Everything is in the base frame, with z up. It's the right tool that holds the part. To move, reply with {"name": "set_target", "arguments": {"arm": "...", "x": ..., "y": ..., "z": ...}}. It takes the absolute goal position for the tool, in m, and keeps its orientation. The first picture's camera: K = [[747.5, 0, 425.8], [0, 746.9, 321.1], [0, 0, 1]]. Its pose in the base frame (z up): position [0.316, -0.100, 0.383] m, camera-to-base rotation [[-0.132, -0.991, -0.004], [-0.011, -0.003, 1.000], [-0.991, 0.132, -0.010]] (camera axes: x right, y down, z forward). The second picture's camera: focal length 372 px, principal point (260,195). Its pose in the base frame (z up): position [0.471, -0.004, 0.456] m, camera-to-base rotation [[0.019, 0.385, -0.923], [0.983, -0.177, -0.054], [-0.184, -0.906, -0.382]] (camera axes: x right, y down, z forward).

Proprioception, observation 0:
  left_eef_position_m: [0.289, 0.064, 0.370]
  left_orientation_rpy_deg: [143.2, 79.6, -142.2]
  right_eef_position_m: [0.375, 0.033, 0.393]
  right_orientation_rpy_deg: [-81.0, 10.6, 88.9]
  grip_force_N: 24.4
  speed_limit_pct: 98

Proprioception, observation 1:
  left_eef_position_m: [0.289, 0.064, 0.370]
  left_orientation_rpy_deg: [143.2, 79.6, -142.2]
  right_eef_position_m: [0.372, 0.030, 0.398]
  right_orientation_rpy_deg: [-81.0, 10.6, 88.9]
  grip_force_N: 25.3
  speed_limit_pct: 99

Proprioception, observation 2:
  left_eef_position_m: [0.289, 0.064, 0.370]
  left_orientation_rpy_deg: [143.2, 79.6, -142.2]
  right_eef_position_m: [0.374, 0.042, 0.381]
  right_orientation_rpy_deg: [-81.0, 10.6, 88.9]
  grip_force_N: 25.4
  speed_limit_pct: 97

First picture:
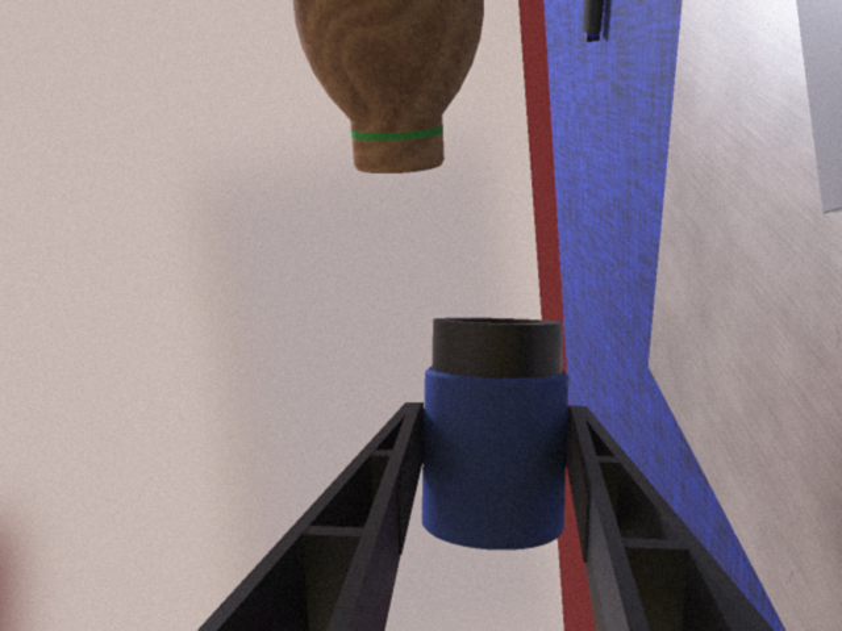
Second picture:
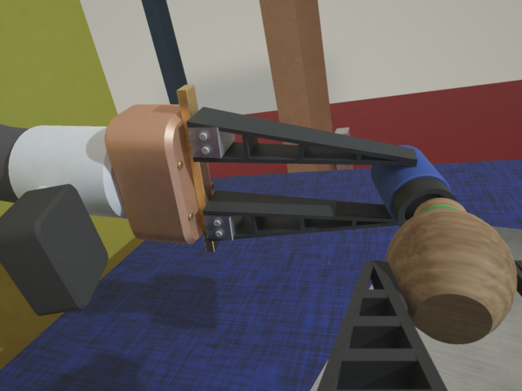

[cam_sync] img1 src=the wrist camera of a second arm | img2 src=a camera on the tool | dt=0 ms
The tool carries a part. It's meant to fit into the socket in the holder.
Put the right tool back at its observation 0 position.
{"name": "set_target", "arguments": {"arm": "right", "x": 0.375, "y": 0.033, "z": 0.393}}
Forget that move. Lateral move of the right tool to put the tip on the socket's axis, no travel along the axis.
{"name": "set_target", "arguments": {"arm": "right", "x": 0.371, "y": 0.050, "z": 0.359}}
